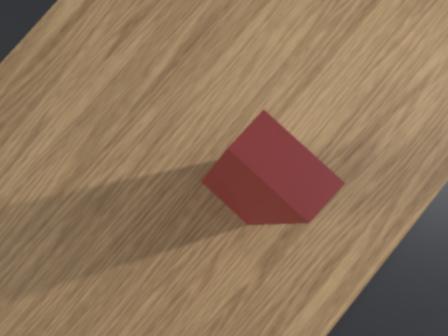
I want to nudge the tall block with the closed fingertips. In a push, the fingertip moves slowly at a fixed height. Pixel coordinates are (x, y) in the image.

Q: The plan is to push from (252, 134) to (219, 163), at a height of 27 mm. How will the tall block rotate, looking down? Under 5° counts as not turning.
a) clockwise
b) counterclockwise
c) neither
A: b
